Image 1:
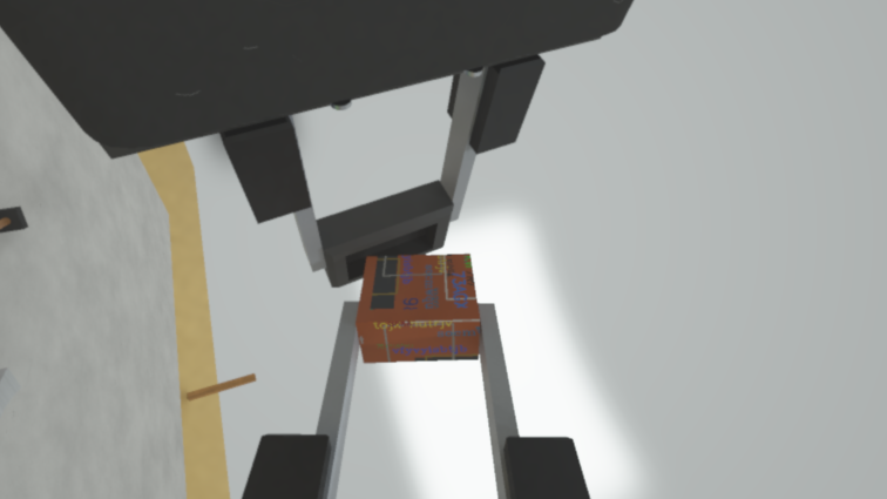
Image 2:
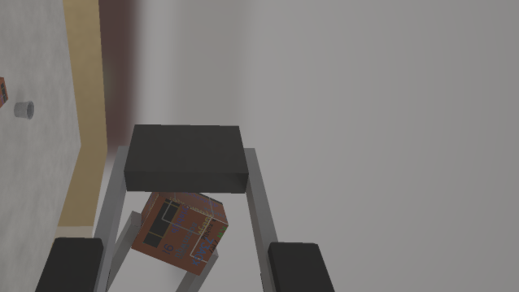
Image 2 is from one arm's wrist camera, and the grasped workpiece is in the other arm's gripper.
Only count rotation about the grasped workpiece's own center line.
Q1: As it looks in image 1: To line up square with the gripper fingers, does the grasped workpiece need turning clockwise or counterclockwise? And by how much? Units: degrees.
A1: 3.5 degrees clockwise
